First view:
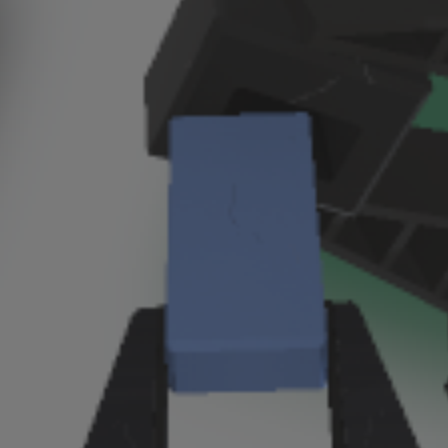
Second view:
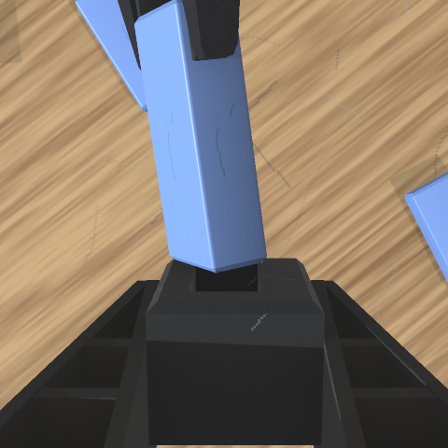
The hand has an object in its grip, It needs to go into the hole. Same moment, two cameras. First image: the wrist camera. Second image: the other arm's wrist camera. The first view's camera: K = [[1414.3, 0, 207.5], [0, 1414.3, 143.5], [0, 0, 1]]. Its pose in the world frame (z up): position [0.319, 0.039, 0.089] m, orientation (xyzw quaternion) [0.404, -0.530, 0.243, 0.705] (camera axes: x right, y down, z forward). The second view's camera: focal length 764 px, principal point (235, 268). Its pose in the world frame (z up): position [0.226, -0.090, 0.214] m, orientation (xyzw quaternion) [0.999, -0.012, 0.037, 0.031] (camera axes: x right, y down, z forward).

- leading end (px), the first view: (240, 136)
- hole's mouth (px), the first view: (285, 135)
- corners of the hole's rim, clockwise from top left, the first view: (236, 85), (365, 127), (331, 183), (205, 144)
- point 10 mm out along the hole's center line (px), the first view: (295, 189)
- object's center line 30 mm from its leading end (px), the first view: (246, 343)
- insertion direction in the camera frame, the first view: [-0.06, -0.59, 0.81]
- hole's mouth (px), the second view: (225, 276)
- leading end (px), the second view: (216, 261)
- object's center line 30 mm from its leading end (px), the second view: (184, 34)
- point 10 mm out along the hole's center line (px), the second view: (225, 200)
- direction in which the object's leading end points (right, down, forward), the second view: [0.13, 0.97, 0.20]
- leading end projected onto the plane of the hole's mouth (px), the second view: (216, 268)
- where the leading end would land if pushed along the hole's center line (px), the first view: (239, 131)

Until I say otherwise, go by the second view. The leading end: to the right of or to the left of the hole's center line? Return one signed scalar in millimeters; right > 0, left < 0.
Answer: -1.2

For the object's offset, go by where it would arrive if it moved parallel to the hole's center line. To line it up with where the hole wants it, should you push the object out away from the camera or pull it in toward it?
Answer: Pull in

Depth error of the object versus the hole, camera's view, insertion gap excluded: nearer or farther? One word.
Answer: farther

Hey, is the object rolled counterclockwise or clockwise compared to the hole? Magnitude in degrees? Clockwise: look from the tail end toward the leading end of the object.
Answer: counterclockwise, 26°

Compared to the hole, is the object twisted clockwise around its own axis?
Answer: no

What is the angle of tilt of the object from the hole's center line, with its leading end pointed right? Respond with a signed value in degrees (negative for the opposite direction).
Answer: 8

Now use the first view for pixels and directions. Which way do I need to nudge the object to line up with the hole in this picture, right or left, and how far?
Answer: Right, 5.1 mm

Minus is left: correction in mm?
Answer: 5.1 mm

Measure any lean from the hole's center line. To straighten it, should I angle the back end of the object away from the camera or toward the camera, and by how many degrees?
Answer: Toward the camera, 6 degrees
